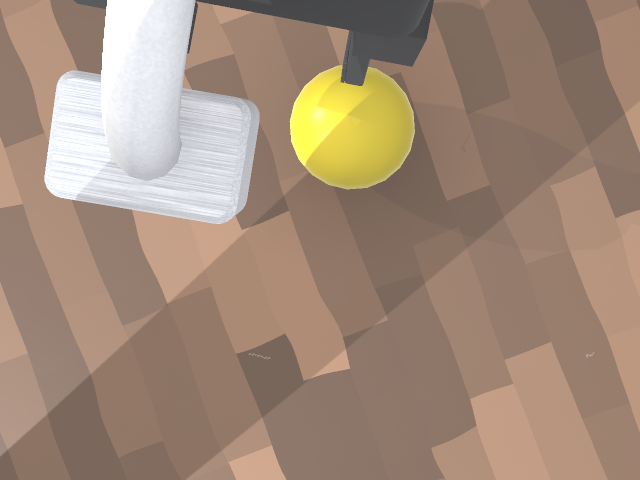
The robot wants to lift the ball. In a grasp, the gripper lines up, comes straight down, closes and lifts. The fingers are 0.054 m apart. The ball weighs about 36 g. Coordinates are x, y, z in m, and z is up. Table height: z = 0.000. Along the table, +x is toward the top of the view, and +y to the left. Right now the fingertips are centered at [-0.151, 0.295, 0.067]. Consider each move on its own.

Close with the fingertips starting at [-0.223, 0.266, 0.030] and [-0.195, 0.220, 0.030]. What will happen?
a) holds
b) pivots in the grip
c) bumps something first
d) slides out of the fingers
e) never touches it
e

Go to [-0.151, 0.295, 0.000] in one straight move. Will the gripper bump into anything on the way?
Yes

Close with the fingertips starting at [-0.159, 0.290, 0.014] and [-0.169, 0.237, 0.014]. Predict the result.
It's held firmly, and lifts cleanly.

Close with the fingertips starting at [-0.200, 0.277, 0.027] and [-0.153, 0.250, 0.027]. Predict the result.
It's held firmly, and lifts cleanly.
